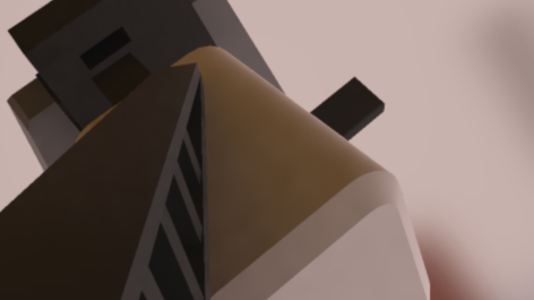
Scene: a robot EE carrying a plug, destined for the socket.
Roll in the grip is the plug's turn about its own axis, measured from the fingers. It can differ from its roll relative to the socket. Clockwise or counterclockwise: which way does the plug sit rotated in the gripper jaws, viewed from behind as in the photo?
Counterclockwise
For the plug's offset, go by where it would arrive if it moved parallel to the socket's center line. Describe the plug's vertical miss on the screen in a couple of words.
Too far down
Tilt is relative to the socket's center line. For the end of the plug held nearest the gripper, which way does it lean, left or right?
right
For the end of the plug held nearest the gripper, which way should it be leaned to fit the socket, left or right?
left
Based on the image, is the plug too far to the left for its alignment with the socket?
Yes
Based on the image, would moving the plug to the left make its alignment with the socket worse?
Yes
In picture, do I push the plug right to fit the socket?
Yes
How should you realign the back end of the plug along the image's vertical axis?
Tilt it up
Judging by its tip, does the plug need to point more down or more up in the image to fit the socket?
down
